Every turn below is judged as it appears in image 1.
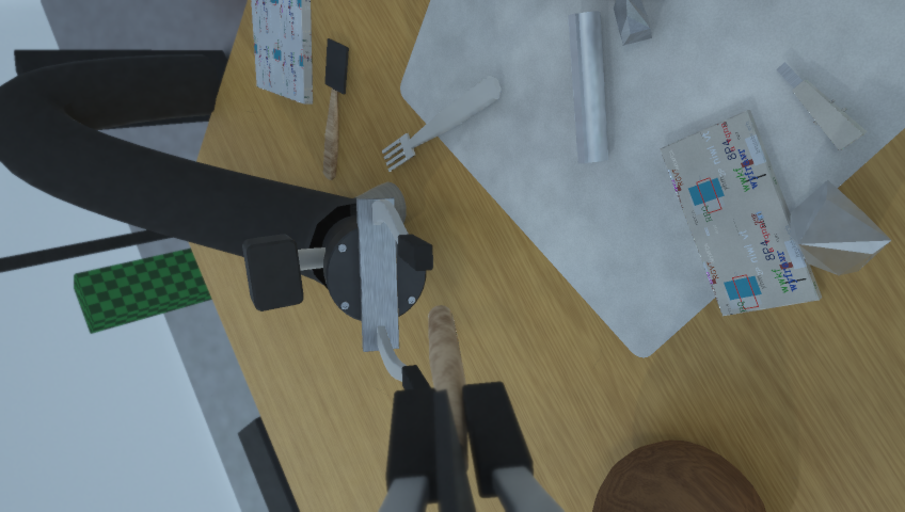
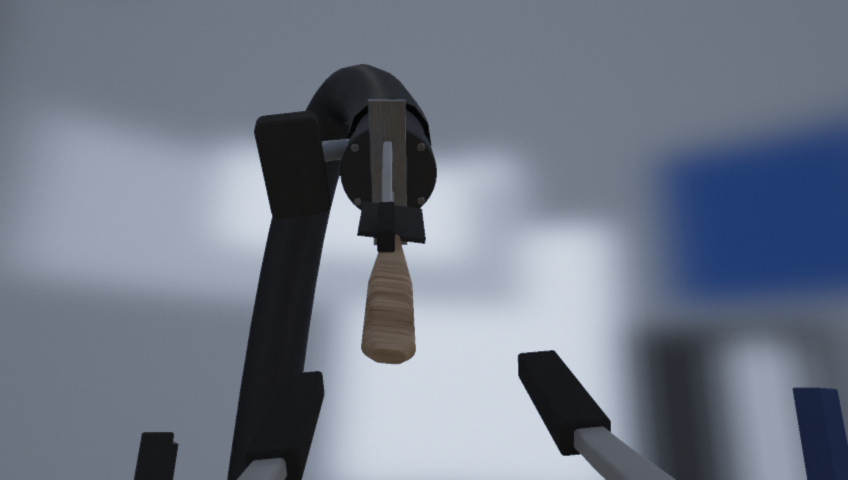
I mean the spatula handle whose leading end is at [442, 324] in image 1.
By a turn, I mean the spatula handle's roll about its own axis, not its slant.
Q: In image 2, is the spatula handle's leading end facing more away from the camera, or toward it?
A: toward
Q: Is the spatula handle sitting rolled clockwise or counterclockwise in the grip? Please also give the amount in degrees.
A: counterclockwise, 9 deg
